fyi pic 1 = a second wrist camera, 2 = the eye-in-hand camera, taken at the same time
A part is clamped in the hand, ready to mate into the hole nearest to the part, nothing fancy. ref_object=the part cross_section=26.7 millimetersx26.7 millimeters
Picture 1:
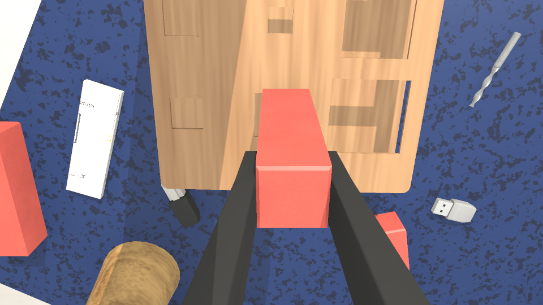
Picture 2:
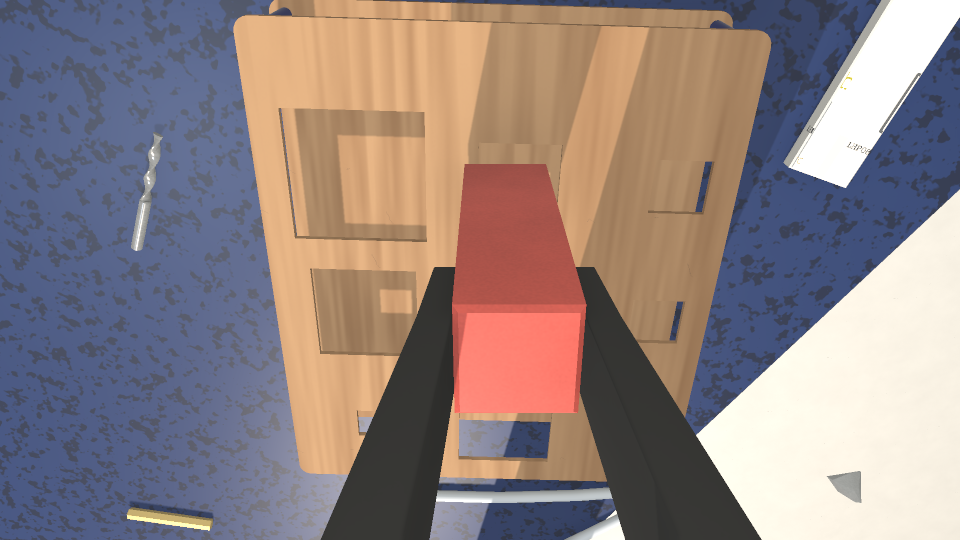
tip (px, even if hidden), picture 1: (285, 109)
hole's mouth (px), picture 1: (277, 115)
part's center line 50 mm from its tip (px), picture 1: (288, 144)
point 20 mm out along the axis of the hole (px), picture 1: (278, 126)
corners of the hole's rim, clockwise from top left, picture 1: (254, 93), (301, 94), (298, 137), (254, 136)
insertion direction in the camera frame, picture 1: [-0.01, -0.38, 0.93]
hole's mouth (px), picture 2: (518, 183)
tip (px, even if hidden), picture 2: (504, 201)
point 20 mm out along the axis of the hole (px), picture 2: (520, 207)
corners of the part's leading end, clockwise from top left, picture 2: (468, 166), (541, 166), (539, 234), (469, 234)
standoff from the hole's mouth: 4.1 mm
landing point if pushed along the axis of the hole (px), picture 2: (504, 196)
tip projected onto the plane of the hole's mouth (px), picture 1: (285, 108)

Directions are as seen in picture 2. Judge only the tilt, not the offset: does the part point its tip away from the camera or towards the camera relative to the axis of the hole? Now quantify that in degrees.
away, 4°

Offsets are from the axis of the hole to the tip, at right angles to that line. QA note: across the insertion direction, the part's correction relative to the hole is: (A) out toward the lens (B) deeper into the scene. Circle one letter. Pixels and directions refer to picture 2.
A

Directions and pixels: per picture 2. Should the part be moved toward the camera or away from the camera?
toward the camera

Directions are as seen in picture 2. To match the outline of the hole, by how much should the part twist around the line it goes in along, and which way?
Clockwise, 2°.

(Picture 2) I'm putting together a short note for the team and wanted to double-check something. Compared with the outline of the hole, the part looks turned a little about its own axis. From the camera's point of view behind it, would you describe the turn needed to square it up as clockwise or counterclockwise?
Clockwise

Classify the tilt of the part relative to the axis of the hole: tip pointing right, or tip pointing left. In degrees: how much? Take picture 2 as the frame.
left, 1°

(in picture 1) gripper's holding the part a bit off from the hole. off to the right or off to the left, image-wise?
to the right

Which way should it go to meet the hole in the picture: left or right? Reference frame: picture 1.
Left

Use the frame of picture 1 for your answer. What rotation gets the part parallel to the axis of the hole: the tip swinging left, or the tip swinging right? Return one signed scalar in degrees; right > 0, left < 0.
-1
